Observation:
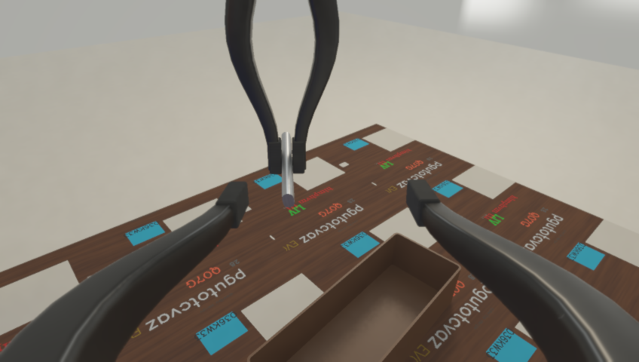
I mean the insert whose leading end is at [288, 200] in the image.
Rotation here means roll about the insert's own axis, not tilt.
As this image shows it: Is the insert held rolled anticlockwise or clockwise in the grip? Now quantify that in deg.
9.6° anticlockwise

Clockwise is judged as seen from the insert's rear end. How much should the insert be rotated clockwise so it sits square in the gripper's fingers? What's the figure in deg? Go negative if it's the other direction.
-9.6

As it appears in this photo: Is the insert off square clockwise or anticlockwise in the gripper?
anticlockwise
